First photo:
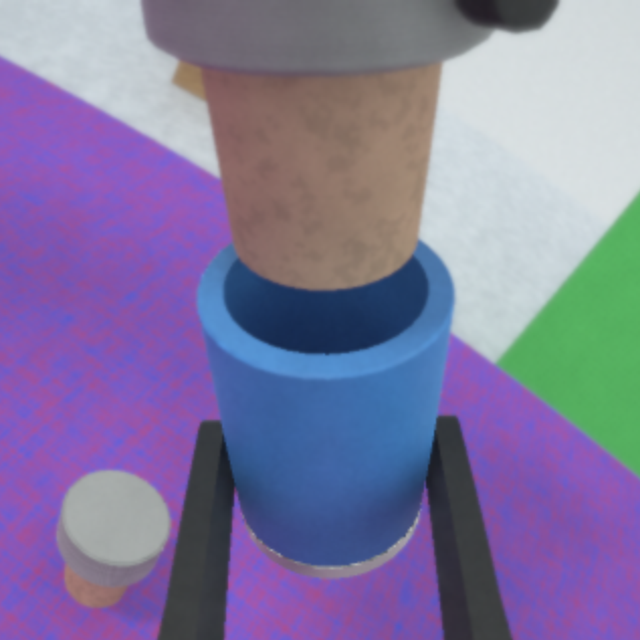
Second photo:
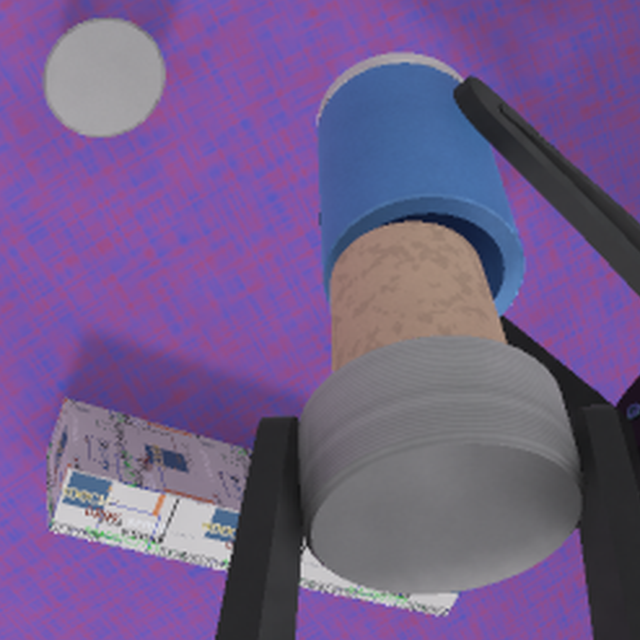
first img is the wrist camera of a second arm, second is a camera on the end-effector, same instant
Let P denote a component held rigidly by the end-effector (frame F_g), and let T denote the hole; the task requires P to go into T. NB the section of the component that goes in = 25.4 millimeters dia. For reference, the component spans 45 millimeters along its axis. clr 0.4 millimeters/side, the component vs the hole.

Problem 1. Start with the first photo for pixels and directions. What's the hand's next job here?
Move the component 4.9 mm toward the viewer. Then slide it straight in.
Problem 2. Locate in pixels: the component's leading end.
(325, 229)
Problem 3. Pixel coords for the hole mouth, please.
(325, 282)
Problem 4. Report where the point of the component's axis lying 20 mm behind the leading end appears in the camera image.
(322, 88)
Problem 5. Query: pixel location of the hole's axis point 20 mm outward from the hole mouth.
(322, 143)
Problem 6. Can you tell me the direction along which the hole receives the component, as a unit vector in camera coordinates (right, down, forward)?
[0.02, 0.56, 0.83]
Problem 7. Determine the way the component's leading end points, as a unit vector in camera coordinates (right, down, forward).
[0.02, 0.54, 0.84]
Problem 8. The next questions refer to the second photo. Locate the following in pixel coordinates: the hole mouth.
(424, 278)
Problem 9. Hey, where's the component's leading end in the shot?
(406, 281)
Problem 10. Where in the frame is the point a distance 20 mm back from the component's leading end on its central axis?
(422, 376)
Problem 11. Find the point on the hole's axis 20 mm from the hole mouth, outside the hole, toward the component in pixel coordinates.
(439, 365)
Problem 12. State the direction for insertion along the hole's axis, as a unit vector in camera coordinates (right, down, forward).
[-0.08, -0.80, 0.59]
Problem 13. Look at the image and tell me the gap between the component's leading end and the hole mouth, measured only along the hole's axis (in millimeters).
4.8
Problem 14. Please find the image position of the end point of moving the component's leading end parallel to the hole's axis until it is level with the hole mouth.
(403, 262)
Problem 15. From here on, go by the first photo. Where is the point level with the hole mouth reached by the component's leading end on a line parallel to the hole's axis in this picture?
(326, 259)
